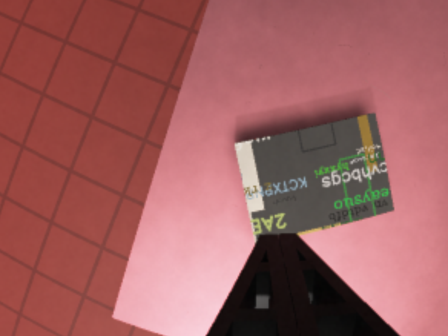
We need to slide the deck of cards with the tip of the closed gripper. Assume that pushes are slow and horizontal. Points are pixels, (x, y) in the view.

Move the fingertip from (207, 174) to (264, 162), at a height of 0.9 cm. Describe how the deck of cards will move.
It slides, and turns clockwise by about 5° (seen from above).
